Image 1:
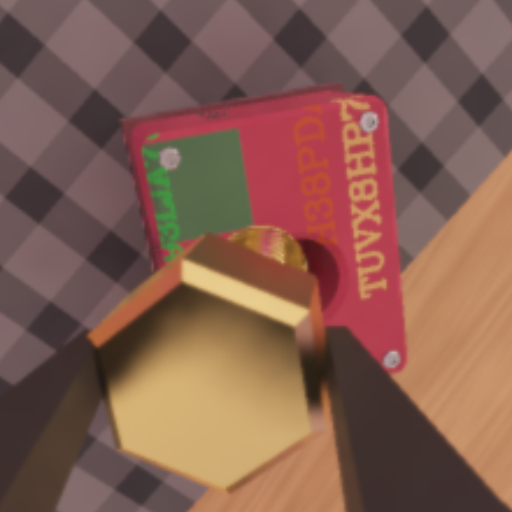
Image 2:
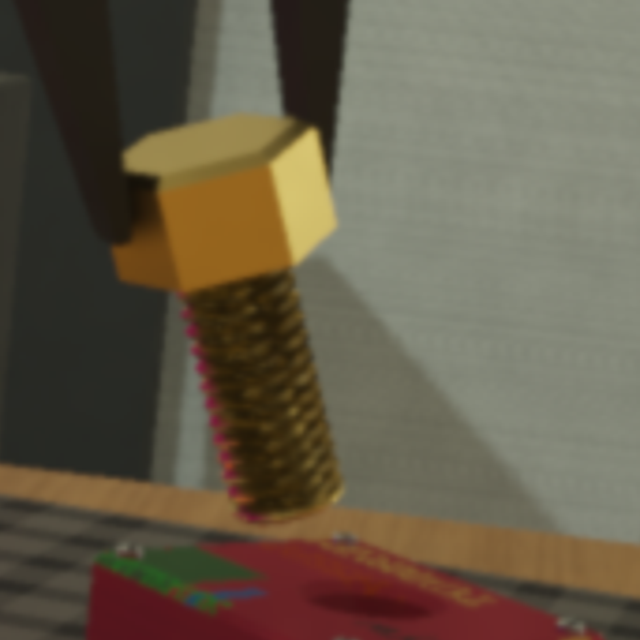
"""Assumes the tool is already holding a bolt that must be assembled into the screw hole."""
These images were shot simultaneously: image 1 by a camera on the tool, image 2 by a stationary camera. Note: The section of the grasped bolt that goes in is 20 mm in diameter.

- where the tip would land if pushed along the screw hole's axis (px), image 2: (278, 587)
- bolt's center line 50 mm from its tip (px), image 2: (220, 219)
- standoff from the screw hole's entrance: 15 mm
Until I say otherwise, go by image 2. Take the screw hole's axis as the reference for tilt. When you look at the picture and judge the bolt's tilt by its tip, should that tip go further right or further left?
The tip should go further left.
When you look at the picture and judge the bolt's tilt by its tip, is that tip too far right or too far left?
The tip is too far right.
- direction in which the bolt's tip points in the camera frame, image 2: [0.22, 0.92, 0.32]
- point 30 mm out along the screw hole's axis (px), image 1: (342, 322)
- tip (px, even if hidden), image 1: (262, 267)
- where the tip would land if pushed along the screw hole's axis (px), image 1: (247, 252)
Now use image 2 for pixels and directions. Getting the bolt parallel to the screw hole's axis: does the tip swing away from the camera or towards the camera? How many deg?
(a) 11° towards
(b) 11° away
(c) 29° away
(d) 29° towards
a
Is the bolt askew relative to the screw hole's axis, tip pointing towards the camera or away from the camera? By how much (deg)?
away, 11°
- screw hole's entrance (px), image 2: (371, 598)
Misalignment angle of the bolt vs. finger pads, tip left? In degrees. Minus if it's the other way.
-7
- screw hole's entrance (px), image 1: (300, 283)
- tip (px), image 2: (288, 501)
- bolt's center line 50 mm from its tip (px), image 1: (221, 354)
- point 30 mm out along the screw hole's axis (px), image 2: (391, 422)
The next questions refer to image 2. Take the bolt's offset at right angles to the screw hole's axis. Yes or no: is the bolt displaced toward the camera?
No
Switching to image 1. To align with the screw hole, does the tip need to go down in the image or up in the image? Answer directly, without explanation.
down
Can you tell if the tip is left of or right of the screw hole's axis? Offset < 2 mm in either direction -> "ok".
left
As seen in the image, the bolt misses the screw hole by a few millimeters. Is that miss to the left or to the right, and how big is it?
To the left, 13 mm
